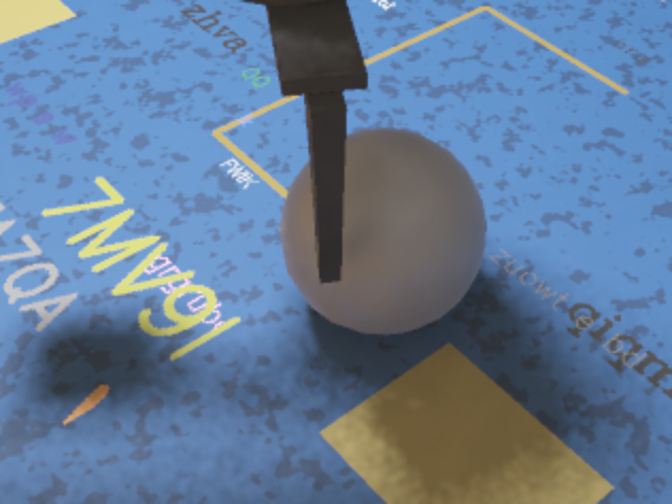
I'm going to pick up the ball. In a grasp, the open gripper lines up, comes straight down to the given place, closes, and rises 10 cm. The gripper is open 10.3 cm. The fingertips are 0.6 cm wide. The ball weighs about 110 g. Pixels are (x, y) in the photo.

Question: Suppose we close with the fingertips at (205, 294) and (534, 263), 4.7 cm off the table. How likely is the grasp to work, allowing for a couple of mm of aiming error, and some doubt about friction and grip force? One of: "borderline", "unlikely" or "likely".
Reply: unlikely
